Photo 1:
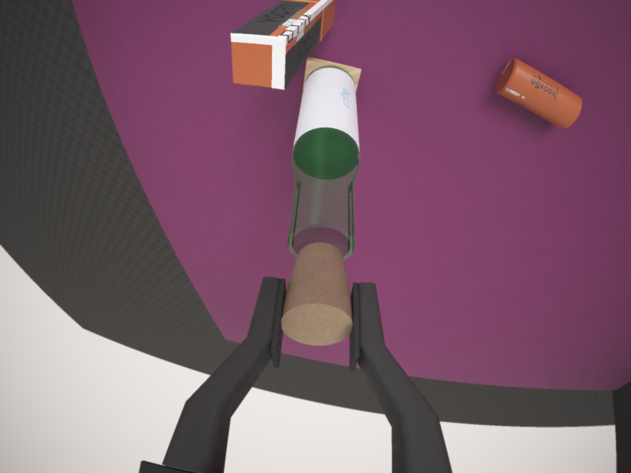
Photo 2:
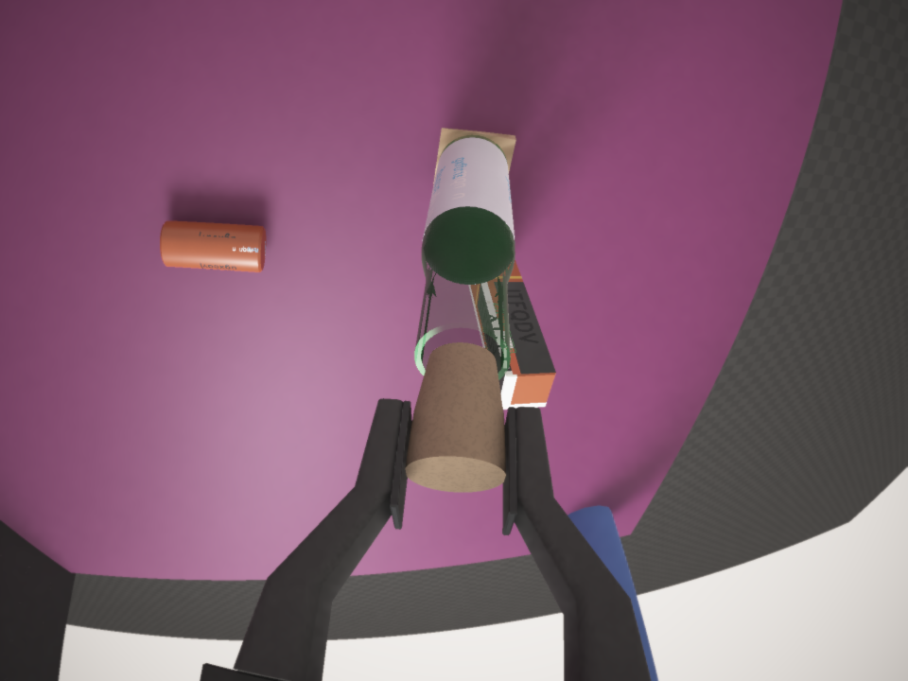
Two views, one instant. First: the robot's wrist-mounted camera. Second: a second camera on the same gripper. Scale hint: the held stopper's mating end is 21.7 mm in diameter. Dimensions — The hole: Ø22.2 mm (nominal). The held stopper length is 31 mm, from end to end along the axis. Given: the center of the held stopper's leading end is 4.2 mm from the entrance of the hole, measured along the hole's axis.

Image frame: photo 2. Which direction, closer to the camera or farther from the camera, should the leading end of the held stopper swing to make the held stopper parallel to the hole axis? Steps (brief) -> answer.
Leading end at (462, 362)
30 mm back along its center line: (455, 472)
If it were straight, that would be at (456, 459)
The difference has a component of 14.5 px farther from the camera
At about 2.44 px/mm, that's 14.5 / 2.44 = 5.9 mm
Its back end leans asin(5.9 / 30) = 11° that way, so its leading end points closer to the camera
=> farther
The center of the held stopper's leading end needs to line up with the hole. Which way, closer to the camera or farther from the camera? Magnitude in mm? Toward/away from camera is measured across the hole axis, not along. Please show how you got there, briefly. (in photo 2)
Photo 2: leading end at (462, 362), hole at (462, 359)
Photo 1: leading end at (320, 259), hole at (320, 246)
Let g be the gap along the axis, d the offset away from photo 2's camera, and s the offset to the right in photo 2
s ≈ 0.0 mm
In photo 2 it looks 0.8 mm out along the axis: 0.7 g + 0.71 d = 0.8
In photo 1 it looks 5.2 mm out along the axis: 0.8 g - 0.61 d = 5.2
Solving: g = 4.2 mm, d = -3.0 mm
=> farther, 3.0 mm
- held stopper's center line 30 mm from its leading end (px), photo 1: (316, 323)
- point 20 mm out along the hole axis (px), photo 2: (459, 417)
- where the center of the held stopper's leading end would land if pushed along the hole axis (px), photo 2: (462, 350)
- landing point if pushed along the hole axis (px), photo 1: (320, 250)
